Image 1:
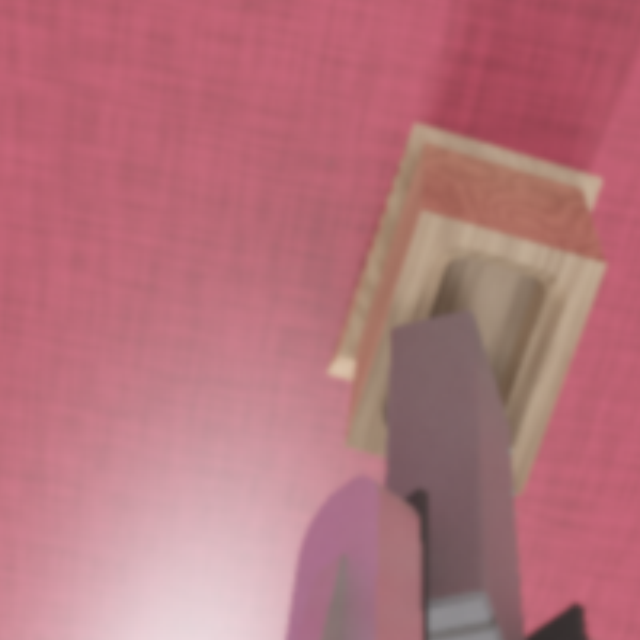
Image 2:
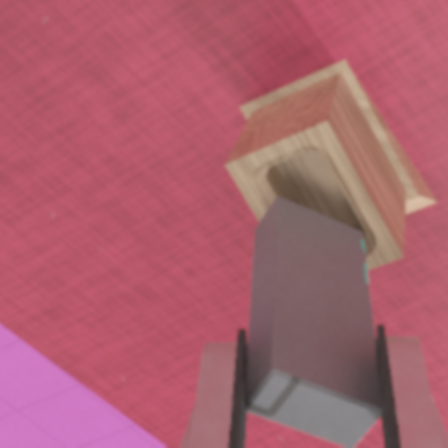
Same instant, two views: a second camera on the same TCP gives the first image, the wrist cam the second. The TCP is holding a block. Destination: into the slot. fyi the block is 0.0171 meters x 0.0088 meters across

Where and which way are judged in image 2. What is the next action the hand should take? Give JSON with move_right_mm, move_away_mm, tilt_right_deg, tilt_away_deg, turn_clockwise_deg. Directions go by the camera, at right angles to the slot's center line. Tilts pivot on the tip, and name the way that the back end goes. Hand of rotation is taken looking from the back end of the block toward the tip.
{"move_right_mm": 0.1, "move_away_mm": -2.7, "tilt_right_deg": -11, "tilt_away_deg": -7, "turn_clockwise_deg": 32}
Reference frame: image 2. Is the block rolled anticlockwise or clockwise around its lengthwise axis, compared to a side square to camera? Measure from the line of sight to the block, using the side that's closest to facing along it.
Clockwise
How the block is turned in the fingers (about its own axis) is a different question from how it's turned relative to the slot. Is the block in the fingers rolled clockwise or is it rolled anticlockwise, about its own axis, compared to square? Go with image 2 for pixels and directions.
Clockwise
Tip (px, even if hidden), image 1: (451, 378)
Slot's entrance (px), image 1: (473, 356)
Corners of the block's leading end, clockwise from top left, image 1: (394, 326), (469, 310), (505, 427), (434, 441)
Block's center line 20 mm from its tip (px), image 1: (454, 529)
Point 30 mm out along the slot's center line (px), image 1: (482, 530)
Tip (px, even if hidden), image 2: (308, 230)
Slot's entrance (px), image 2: (314, 211)
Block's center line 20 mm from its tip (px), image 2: (311, 323)
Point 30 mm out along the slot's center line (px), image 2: (284, 328)
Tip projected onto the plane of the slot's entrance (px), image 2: (310, 223)
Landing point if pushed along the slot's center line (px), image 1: (451, 368)
